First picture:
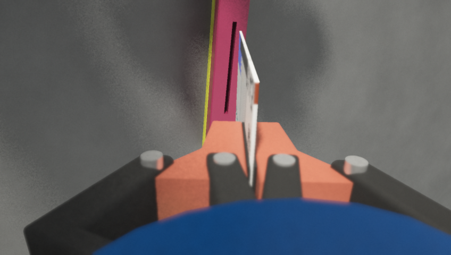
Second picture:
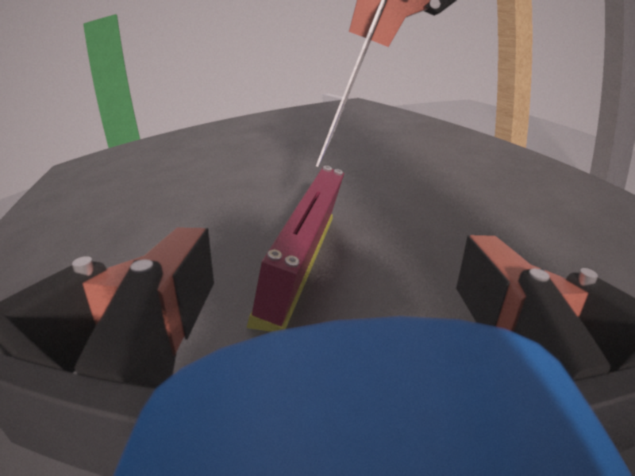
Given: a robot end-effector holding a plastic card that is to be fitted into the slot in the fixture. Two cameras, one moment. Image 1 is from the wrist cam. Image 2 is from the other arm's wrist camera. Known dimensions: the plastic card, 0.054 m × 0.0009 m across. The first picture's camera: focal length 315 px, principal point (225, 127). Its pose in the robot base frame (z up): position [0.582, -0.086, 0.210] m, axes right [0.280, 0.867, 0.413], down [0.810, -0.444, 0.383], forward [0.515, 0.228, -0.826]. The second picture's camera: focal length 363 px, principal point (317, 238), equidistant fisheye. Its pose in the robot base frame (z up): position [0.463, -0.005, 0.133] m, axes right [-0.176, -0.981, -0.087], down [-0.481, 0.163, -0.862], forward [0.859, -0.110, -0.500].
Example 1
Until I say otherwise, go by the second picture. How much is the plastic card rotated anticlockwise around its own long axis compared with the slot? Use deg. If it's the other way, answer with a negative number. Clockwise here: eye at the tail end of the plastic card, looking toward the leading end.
4
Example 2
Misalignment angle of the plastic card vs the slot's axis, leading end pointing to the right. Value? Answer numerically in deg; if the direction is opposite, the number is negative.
-5
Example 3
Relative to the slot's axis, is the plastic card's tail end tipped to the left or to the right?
Right
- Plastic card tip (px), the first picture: (237, 88)
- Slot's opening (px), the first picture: (230, 70)
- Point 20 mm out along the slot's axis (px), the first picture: (233, 78)
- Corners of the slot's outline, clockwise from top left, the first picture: (232, 21), (237, 21), (227, 114), (223, 113)
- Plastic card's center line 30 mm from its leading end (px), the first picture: (240, 110)
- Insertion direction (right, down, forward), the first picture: [-0.08, -0.39, 0.92]
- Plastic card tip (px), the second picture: (325, 149)
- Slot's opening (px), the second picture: (308, 210)
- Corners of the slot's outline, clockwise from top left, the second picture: (317, 190), (321, 192), (297, 235), (292, 233)
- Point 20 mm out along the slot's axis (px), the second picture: (316, 180)
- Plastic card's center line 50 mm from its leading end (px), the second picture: (359, 62)
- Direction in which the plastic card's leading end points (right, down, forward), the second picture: [-0.33, 0.77, 0.54]
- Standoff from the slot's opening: 38.8 mm
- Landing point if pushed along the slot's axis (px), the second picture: (308, 210)
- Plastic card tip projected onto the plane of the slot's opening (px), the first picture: (230, 71)
